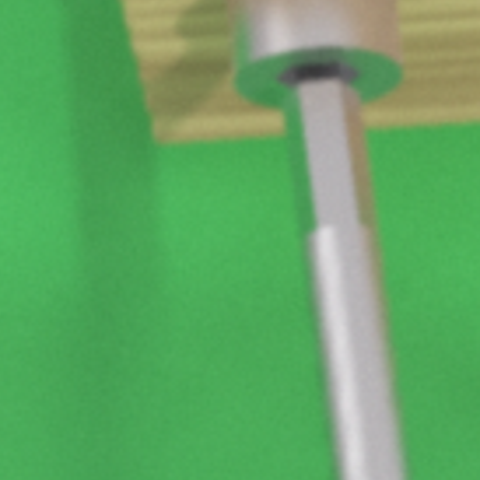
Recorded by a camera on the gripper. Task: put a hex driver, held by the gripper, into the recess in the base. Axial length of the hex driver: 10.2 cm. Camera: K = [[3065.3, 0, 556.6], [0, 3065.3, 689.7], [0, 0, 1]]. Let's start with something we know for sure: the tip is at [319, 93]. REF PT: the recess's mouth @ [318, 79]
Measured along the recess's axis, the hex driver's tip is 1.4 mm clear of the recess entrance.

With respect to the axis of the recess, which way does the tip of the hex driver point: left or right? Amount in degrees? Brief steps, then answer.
Tip at [319, 93]
20 mm back along its center line: [361, 395]
If it were straight, that would be at [344, 407]
The difference has a component of 17.7 px right
At about 16.76 px/mm, that's 17.7 / 16.76 = 1.1 mm
Its back end leans asin(1.1 / 20) = 3° that way, so its tip points left
Final answer: 3° left

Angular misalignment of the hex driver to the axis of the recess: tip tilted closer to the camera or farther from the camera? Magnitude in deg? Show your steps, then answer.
If it were straight, the hex driver would be seen about 68° from end-on
It's seen about 63° from end-on
Its back end leans 68 - 63 = 5° closer to the camera, so its tip points farther from the camera
Final answer: 5° farther

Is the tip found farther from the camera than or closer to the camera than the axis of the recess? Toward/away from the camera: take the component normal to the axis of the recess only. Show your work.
Tip at [319, 93], recess at [318, 79]
Gap along the axis ≈ 1.4 mm
Pushed straight in, it lands at [317, 72]
Its miss has a component of 7.3 px closer to the camera
Scale that way ≈ 6.22 px/mm
Offset = 7.3 / 6.22 = 1.2 mm
Final answer: closer

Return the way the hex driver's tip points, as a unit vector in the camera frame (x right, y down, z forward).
[-0.14, -0.95, 0.27]

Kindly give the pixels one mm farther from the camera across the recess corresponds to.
6.2

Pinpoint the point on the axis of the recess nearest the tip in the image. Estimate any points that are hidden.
[320, 100]

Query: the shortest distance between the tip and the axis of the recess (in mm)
1.2
